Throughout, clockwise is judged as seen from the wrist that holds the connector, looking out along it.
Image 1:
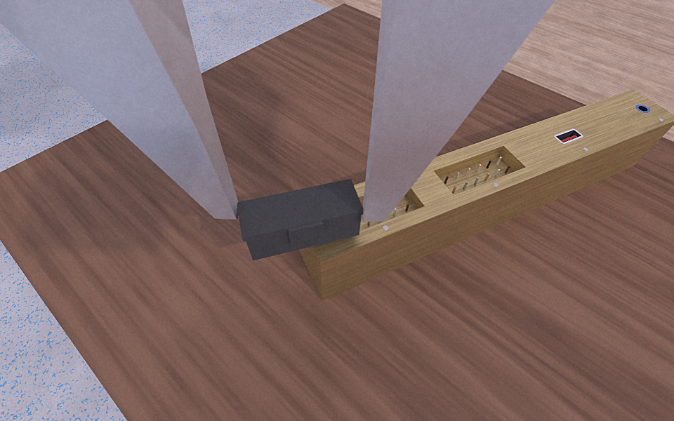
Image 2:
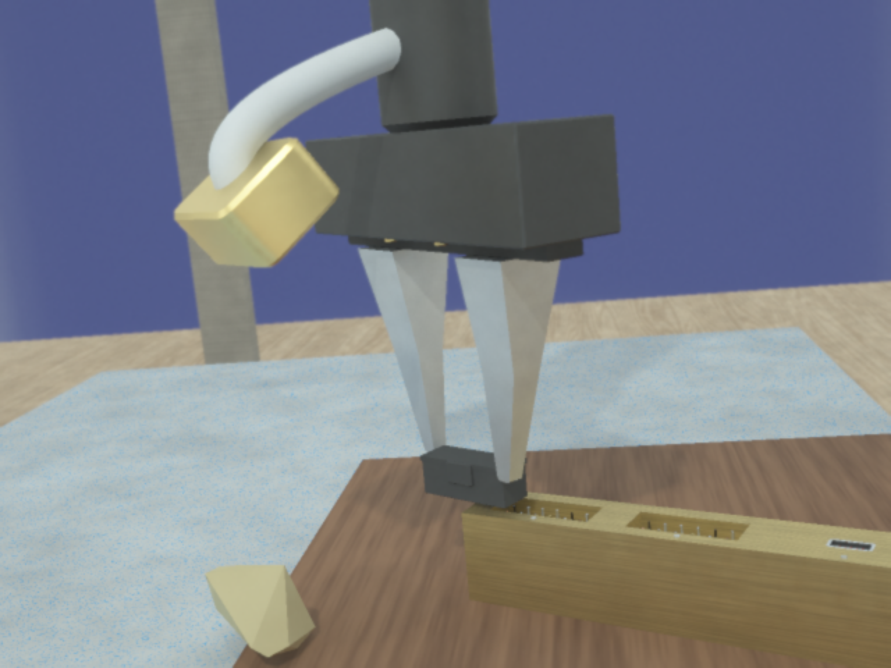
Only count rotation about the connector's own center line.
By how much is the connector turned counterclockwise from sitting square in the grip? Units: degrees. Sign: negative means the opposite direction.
16.8
